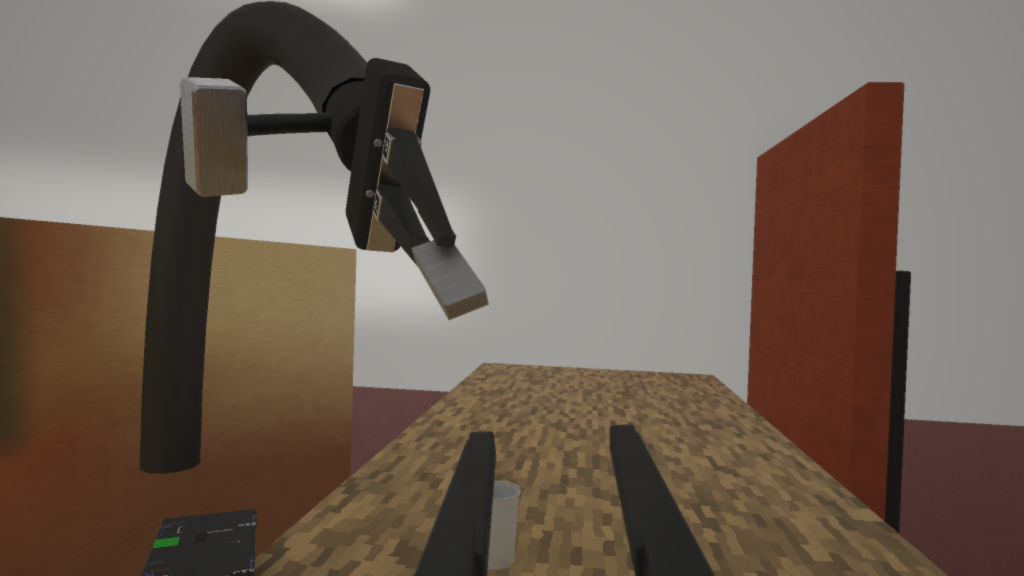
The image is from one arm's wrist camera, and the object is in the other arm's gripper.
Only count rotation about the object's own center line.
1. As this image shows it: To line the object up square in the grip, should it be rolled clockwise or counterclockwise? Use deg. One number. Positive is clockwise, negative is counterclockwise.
26
